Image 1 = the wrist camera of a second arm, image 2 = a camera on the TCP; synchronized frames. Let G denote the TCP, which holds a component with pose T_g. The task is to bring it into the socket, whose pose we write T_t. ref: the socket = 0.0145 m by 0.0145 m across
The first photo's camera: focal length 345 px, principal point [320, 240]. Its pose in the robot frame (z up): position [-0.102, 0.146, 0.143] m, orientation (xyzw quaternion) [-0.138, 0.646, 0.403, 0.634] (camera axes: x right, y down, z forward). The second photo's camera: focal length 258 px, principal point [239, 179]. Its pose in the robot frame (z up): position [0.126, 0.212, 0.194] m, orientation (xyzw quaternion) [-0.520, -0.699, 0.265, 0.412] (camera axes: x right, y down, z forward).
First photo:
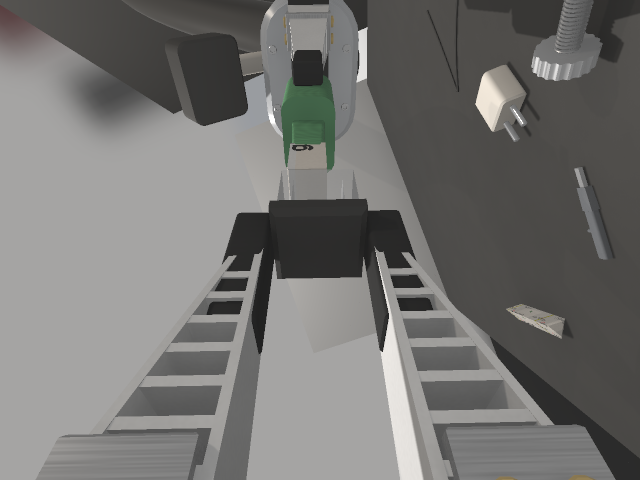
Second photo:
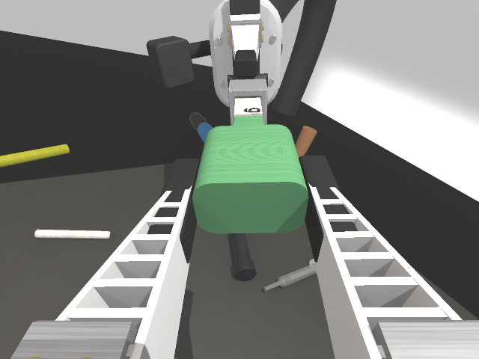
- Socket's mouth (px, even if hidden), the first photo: [318, 199]
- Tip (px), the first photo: [307, 185]
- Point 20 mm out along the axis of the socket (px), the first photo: [317, 169]
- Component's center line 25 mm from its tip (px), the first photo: [308, 152]
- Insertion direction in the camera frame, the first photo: [0.01, 0.63, -0.78]
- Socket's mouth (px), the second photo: [248, 108]
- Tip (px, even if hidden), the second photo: [248, 109]
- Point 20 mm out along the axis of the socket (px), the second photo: [248, 125]
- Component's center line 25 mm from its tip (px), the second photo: [248, 132]
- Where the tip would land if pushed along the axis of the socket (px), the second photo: [247, 102]
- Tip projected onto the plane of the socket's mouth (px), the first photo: [307, 199]
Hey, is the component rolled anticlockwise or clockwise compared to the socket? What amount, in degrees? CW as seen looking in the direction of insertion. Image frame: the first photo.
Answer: 0 degrees
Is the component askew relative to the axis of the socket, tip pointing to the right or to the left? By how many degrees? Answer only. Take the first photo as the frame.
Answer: 0 degrees
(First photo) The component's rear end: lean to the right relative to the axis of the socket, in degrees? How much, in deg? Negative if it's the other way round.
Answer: 0
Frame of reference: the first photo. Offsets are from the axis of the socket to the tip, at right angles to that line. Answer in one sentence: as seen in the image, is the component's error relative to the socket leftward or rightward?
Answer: Its error is leftward.
